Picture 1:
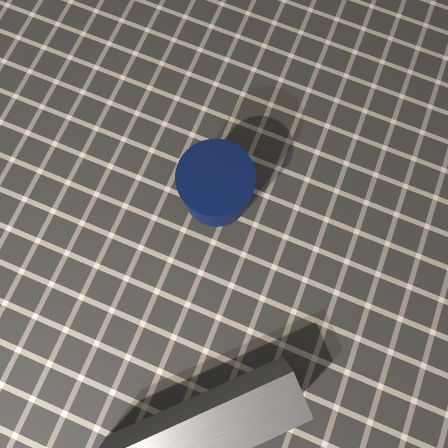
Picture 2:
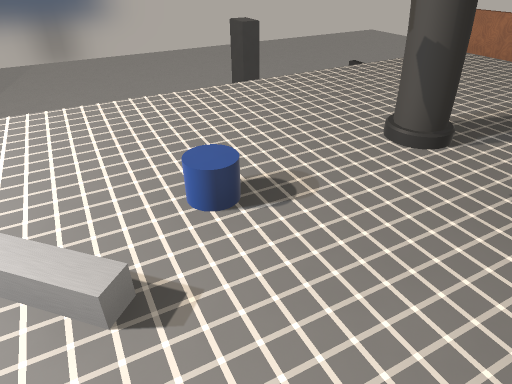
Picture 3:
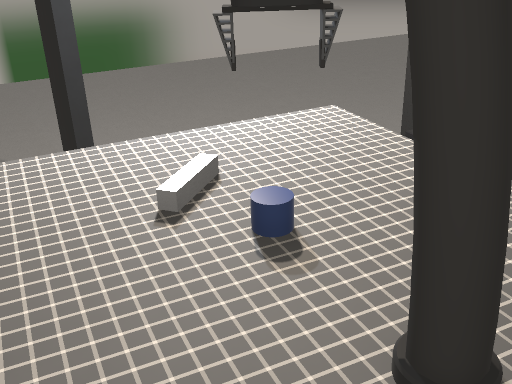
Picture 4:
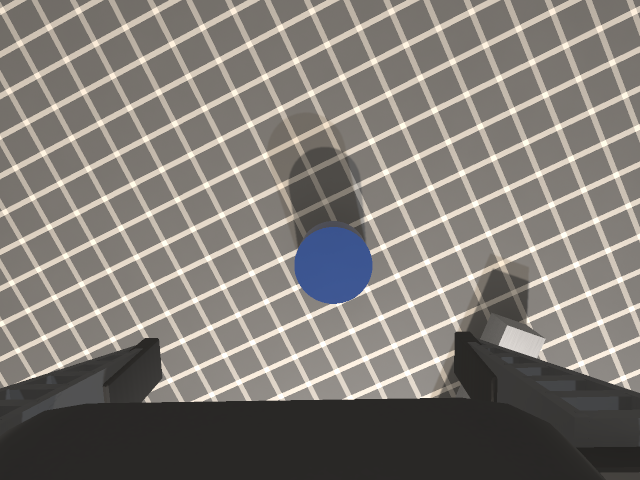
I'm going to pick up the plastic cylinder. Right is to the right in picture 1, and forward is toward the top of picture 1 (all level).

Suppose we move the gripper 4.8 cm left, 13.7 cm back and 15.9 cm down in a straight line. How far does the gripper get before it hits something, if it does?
All the way
